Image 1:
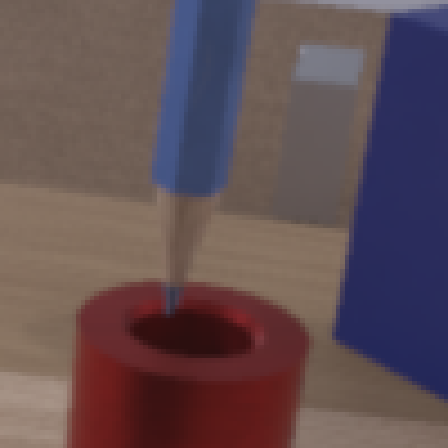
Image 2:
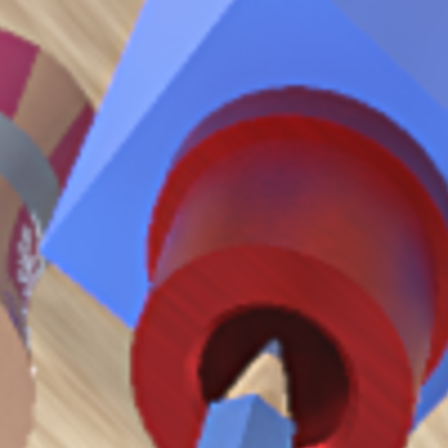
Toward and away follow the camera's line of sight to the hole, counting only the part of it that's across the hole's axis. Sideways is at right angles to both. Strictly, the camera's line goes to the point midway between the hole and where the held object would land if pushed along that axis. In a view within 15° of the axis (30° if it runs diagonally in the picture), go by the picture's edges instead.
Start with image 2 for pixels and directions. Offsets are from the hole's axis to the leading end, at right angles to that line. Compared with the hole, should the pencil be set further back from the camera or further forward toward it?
Further back
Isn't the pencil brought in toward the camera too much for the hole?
Yes
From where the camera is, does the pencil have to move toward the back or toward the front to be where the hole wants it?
back
